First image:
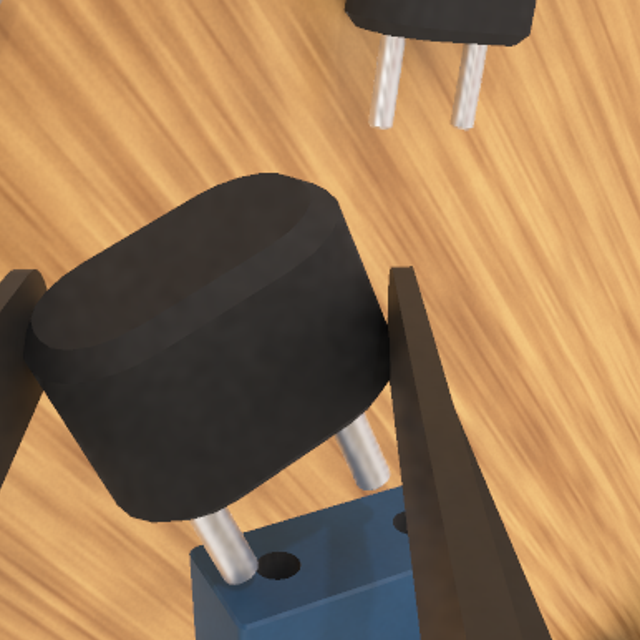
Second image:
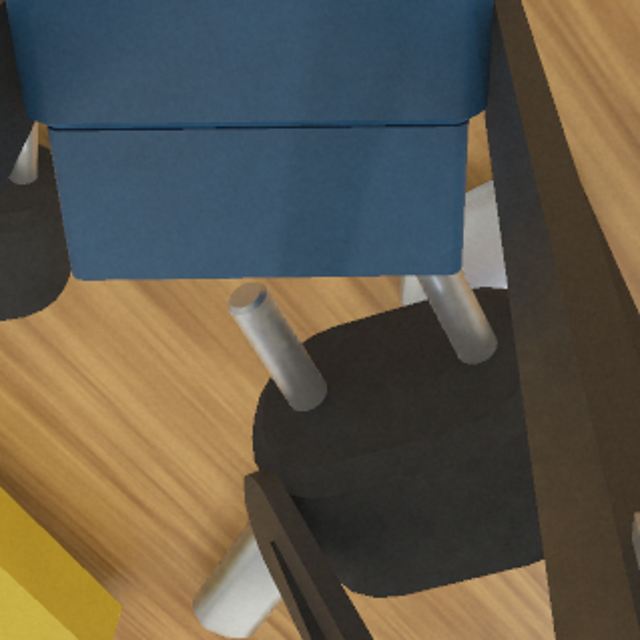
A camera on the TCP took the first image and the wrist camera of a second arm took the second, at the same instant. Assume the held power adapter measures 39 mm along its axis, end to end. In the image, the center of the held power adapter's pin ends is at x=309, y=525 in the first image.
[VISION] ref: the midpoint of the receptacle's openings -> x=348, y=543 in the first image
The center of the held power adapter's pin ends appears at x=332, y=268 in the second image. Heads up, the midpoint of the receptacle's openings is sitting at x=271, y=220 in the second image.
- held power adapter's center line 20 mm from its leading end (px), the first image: x=244, y=399
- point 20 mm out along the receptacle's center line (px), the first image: x=348, y=399
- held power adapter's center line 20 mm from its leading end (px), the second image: x=405, y=395
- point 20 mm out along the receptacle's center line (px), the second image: x=279, y=365
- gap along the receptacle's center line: 5.3 mm
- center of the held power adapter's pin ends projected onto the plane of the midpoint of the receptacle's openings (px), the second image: x=331, y=227
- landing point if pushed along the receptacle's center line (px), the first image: x=310, y=562
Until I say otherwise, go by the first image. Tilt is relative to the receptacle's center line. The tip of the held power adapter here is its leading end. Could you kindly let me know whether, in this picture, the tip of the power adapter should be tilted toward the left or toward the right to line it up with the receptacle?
The tip should be tilted toward the left.
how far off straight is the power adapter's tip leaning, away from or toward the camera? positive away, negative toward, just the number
+10°
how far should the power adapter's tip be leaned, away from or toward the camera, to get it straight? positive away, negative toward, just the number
-10°
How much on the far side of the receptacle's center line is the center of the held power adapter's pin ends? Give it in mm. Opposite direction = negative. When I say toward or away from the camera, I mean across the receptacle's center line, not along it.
-3.8
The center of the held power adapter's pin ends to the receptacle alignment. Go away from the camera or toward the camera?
away
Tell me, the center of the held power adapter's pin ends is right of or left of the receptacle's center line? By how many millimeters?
4.6 mm left
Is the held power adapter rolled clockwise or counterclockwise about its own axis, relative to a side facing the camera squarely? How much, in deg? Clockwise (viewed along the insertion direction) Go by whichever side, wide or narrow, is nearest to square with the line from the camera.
10 degrees counterclockwise
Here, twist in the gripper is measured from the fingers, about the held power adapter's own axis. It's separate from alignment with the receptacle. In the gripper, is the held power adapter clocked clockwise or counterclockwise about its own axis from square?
counterclockwise
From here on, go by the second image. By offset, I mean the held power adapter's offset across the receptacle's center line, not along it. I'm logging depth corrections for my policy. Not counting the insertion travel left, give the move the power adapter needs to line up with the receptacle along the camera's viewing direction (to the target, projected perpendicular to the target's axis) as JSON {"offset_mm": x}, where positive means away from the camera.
{"offset_mm": 1.6}
